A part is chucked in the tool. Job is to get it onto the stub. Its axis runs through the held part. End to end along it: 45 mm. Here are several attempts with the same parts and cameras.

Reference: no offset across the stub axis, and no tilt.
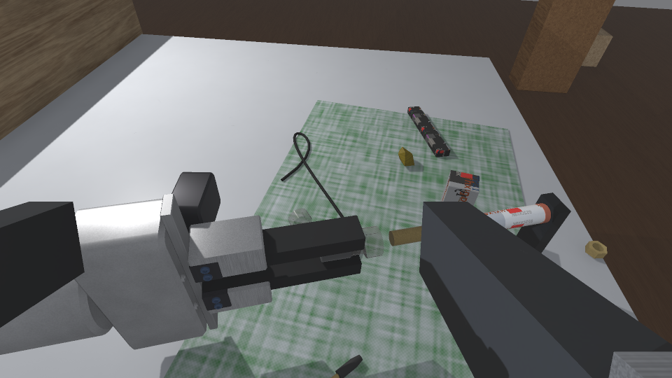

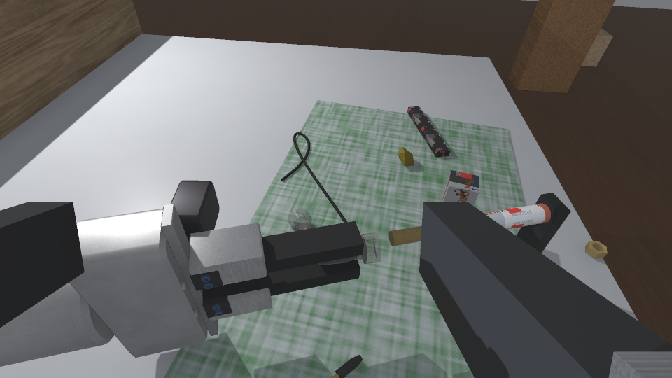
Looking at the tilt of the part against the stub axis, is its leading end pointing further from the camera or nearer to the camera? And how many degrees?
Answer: 2° nearer
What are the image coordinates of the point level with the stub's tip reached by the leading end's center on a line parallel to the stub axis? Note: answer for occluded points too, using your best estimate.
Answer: (391, 244)
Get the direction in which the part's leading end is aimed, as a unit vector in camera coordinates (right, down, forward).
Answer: [0.98, -0.09, 0.15]

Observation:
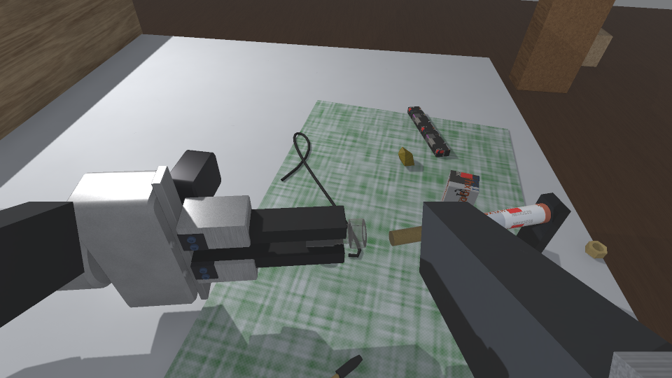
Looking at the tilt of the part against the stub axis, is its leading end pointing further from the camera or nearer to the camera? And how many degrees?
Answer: 5° nearer
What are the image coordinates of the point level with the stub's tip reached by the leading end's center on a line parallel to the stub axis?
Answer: (387, 229)
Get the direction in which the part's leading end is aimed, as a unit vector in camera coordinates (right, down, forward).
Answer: [1.00, -0.04, 0.08]

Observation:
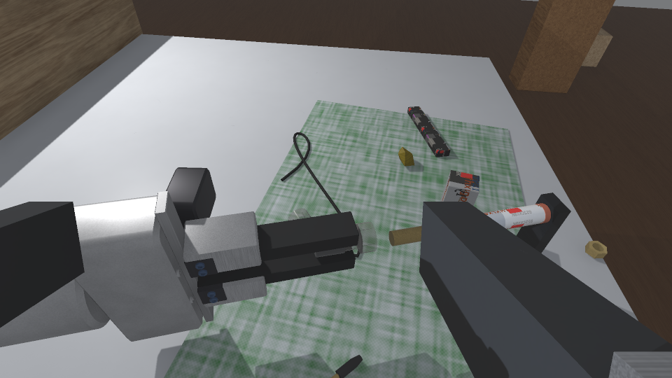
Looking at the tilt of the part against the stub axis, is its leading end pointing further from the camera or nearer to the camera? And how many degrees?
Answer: 0°
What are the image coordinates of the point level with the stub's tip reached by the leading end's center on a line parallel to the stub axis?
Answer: (389, 233)
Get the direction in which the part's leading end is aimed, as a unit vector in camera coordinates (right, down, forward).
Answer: [0.97, -0.13, 0.19]

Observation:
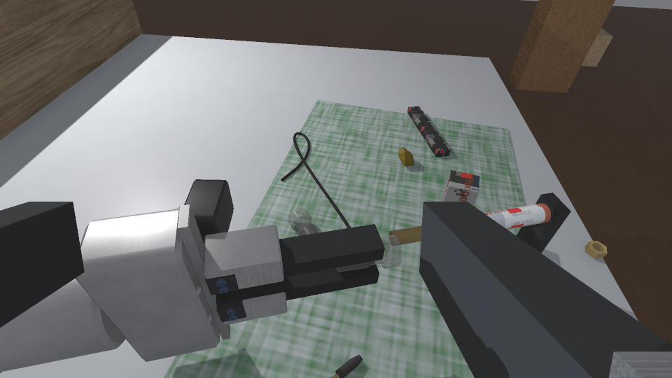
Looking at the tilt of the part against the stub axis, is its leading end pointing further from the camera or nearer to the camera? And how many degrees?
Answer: 1° further
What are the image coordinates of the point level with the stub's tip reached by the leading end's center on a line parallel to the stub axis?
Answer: (396, 250)
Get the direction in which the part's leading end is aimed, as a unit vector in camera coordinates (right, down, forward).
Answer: [0.97, -0.11, 0.21]

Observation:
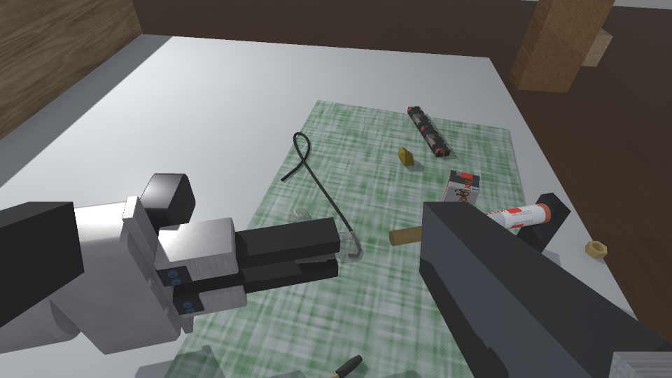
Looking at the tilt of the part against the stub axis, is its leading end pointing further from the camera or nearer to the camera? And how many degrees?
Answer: 6° further
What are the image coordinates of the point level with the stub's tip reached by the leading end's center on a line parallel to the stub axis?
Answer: (391, 240)
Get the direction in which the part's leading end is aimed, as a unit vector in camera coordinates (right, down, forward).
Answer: [0.96, -0.03, 0.28]

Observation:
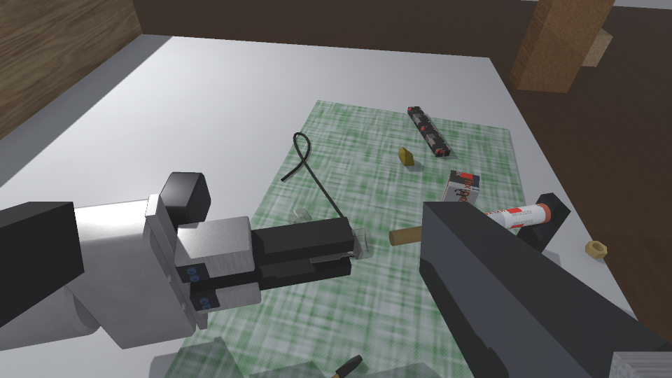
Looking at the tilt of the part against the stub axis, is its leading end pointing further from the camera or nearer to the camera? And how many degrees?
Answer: 0°
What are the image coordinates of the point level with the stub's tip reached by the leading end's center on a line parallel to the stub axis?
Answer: (391, 238)
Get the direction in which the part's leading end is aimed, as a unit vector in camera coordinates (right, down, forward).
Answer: [0.98, -0.12, 0.18]

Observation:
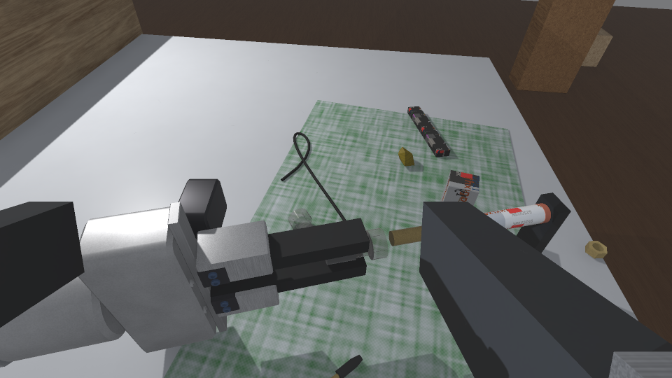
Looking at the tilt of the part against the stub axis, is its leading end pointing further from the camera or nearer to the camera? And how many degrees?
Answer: 2° nearer
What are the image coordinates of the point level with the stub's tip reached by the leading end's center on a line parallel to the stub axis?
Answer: (390, 241)
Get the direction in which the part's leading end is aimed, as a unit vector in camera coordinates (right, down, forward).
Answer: [0.97, -0.15, 0.17]
